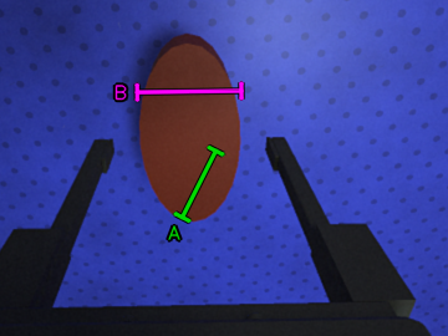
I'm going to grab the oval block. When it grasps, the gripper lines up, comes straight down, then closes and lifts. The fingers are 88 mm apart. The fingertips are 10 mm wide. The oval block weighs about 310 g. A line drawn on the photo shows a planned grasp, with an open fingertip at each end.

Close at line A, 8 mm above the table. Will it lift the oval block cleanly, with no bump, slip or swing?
No.
